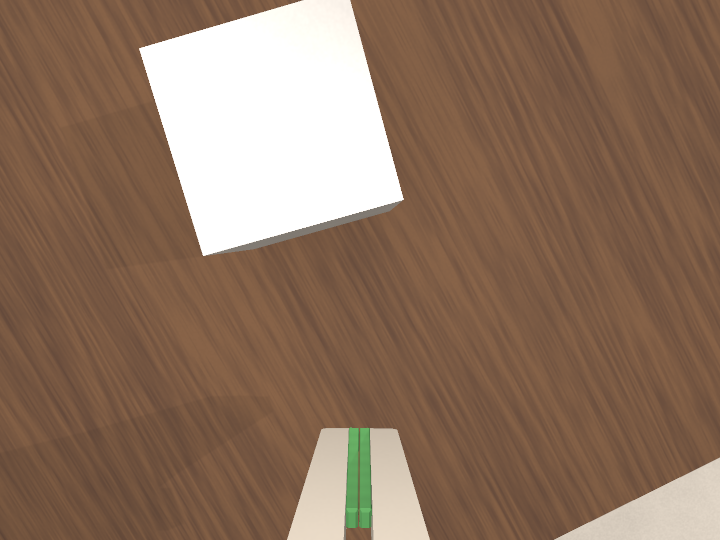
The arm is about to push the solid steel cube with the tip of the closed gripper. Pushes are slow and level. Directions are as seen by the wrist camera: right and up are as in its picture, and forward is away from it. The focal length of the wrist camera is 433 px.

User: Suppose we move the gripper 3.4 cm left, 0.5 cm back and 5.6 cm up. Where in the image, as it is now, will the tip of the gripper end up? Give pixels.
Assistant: (209, 192)

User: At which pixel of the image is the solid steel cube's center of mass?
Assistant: (290, 146)

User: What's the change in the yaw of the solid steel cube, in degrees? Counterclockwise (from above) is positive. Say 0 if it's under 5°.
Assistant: -26
